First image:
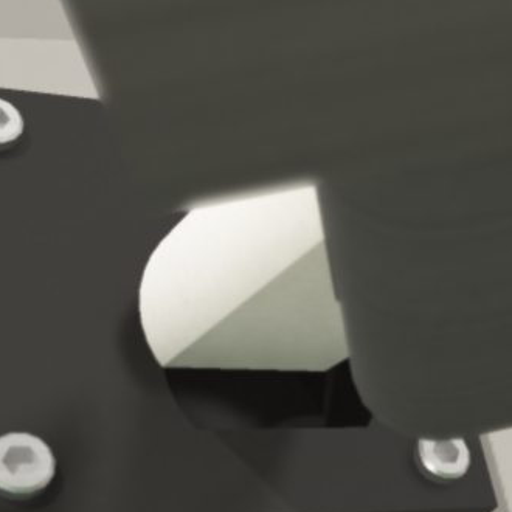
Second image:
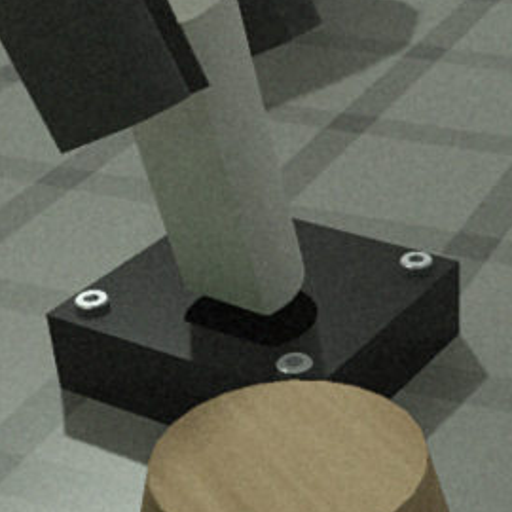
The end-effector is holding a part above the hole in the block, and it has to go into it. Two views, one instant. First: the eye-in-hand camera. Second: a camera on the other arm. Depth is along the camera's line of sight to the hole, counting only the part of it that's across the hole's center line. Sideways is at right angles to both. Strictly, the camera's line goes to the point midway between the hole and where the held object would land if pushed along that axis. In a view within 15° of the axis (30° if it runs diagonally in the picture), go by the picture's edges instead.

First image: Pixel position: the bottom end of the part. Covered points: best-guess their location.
(242, 311)
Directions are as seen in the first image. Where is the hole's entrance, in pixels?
(273, 367)
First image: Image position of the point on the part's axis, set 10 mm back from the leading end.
(283, 279)
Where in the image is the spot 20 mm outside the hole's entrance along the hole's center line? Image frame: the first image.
(348, 254)
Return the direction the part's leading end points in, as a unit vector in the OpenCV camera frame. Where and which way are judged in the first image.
[-0.52, 0.29, 0.81]
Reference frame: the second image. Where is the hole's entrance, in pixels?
(250, 315)
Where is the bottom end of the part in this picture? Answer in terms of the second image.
(244, 279)
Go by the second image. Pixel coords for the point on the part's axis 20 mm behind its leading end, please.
(217, 187)
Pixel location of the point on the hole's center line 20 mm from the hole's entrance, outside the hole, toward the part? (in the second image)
(239, 206)
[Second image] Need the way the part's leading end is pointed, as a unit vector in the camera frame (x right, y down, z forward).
[0.11, 0.66, 0.74]
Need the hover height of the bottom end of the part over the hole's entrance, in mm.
3.7
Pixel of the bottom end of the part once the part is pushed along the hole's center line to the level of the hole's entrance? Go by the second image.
(246, 298)
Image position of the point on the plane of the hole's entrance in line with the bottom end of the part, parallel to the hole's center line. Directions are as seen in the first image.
(230, 331)
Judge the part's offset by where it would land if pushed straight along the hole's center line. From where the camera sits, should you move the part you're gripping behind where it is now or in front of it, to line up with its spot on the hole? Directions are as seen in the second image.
In front
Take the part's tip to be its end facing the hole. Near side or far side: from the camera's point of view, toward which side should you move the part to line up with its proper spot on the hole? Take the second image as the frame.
Near side
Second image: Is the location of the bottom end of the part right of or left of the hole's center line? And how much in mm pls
0.4 mm left
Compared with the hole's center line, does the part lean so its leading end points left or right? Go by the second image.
right
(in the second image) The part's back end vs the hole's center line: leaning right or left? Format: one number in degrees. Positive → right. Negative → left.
-8
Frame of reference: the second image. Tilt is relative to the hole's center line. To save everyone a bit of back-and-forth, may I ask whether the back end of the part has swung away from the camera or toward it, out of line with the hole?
Toward
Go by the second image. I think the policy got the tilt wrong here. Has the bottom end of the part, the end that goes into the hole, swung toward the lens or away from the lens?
away
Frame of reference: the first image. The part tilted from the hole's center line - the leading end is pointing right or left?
left
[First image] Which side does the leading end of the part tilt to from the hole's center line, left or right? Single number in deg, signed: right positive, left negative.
-10
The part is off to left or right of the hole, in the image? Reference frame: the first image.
Left
